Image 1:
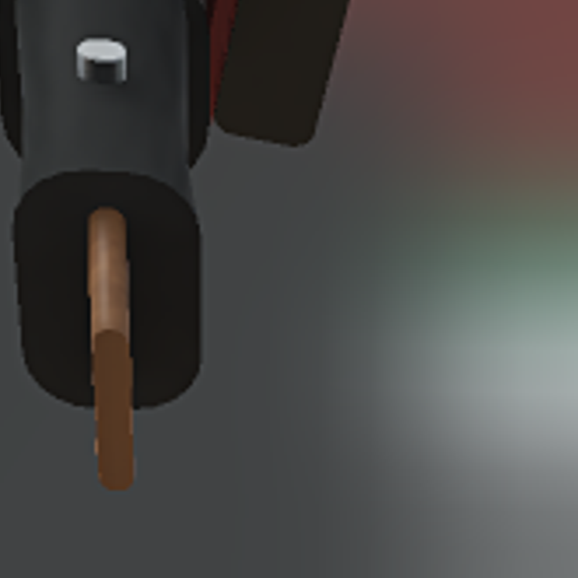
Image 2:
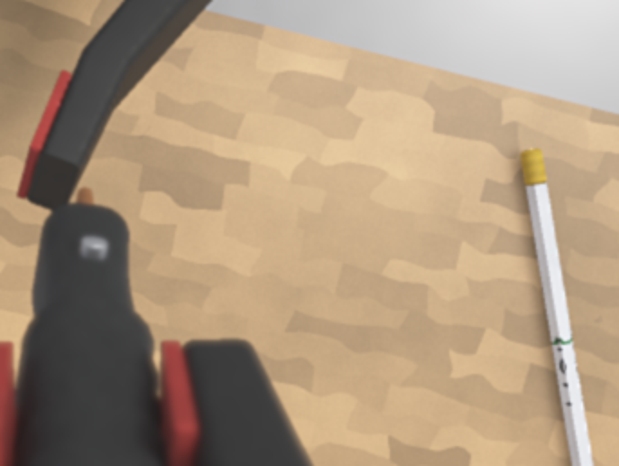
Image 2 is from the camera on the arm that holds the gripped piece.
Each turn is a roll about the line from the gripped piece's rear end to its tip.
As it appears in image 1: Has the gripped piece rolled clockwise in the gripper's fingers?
No

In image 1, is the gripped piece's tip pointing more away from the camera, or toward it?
Toward

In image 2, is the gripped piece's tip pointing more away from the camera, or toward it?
Away

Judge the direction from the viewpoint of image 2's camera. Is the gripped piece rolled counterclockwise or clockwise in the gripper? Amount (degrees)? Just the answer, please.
9 degrees clockwise
